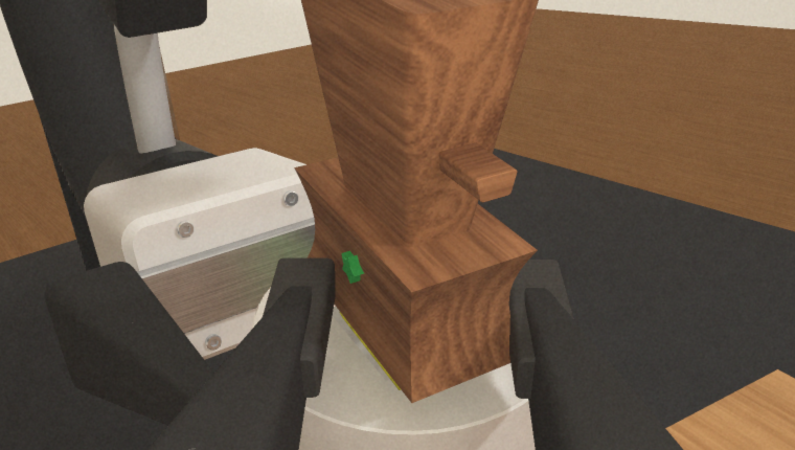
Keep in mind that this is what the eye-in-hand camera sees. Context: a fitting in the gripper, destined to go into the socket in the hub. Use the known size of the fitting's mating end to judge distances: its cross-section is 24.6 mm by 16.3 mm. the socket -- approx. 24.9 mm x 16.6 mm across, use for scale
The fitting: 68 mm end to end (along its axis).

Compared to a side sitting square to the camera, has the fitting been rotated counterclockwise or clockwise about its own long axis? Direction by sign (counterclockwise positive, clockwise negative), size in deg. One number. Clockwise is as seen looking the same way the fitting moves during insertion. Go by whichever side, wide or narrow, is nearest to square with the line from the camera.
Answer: 29
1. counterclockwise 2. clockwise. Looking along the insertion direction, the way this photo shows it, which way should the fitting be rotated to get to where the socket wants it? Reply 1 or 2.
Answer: 1
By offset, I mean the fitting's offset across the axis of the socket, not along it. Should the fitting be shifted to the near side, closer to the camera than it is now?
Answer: No
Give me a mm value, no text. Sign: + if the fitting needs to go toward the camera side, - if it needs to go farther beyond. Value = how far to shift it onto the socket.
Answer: -5.7
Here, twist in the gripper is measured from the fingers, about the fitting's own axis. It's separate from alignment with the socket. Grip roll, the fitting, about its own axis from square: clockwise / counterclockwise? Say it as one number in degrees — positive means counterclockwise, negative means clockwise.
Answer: 30
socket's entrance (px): (391, 328)
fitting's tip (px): (405, 339)
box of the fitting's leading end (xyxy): [342, 295, 472, 390]
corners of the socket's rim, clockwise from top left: (326, 309), (396, 284), (461, 349), (385, 380)
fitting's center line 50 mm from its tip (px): (404, 90)
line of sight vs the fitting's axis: 50 degrees
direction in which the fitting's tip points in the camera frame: [-0.01, 0.84, 0.55]
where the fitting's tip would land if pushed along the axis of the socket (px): (405, 347)
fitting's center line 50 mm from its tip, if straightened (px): (404, 90)
